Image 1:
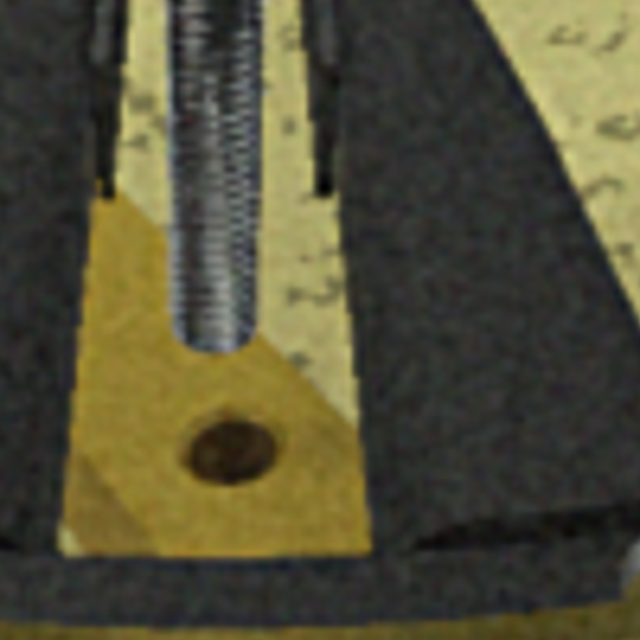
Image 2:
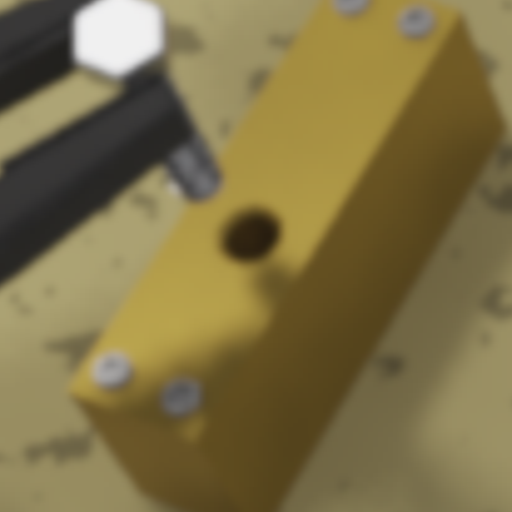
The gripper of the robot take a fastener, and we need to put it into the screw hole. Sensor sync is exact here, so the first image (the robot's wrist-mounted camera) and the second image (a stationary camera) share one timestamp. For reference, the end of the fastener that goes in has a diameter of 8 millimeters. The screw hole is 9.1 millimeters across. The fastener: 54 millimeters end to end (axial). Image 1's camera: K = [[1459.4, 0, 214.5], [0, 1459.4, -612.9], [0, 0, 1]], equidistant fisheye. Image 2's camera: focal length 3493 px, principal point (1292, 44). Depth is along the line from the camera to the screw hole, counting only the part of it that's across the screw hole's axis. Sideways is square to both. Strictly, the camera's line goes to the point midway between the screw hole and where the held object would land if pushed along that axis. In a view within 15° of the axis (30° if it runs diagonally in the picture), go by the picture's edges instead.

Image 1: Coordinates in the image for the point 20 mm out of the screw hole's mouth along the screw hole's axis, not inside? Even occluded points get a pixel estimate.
(204, 322)
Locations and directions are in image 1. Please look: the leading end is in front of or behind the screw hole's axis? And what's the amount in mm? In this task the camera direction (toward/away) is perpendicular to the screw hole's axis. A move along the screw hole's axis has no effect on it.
3 mm in front
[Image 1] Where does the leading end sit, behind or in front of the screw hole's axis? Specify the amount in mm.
3 mm in front
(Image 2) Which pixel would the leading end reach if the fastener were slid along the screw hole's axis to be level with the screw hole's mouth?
(237, 249)
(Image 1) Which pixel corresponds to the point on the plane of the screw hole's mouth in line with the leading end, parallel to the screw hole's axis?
(244, 465)
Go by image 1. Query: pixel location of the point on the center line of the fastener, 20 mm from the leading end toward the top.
(214, 171)
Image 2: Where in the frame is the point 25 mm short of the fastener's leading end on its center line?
(164, 116)
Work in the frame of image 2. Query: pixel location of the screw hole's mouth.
(249, 234)
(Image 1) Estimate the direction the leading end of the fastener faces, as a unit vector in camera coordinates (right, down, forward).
[0.00, 0.98, 0.19]
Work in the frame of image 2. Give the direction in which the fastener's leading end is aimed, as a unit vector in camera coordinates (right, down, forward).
[-0.06, 0.44, 0.90]
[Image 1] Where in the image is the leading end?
(214, 327)
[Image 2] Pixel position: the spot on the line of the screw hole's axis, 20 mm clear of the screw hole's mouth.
(216, 174)
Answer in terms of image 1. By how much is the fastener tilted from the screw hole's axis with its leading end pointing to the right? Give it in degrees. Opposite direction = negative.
-7
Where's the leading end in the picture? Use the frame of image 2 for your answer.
(199, 182)
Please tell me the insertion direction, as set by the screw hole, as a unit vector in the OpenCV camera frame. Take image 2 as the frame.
[0.01, 0.53, 0.85]
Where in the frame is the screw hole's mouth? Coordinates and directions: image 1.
(231, 445)
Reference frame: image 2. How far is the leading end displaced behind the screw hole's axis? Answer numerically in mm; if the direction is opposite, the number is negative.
-1
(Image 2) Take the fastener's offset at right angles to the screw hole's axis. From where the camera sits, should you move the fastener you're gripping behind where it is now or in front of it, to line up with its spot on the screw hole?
Behind
